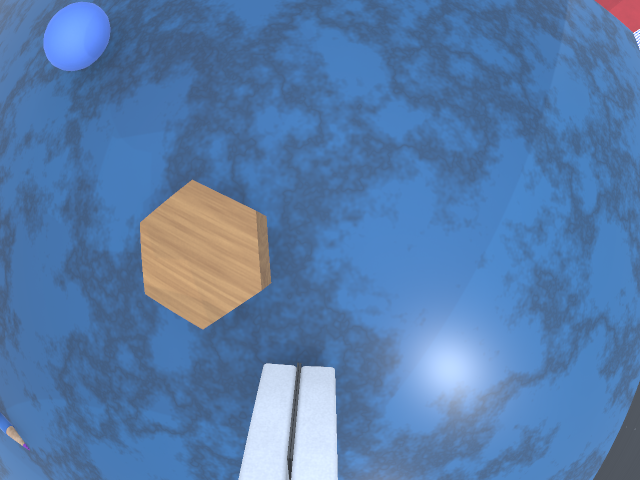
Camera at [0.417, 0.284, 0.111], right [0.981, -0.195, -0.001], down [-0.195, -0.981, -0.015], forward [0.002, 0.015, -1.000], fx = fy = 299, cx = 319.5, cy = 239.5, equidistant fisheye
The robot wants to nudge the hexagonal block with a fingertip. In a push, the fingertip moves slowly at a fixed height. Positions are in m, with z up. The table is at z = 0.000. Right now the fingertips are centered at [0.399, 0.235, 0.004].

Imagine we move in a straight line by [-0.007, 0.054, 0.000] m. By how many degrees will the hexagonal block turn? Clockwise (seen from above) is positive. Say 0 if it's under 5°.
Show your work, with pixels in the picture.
The push goes from [299, 379] to [250, 245].
In the picture, it goes mostly up.
The center of mass is at [205, 254]. Projected to the push's height, it's at [210, 253].
The push's line passes right of the center of mass.
Pushing up, right of the center of mass, turns it counterclockwise.
Answer: -32
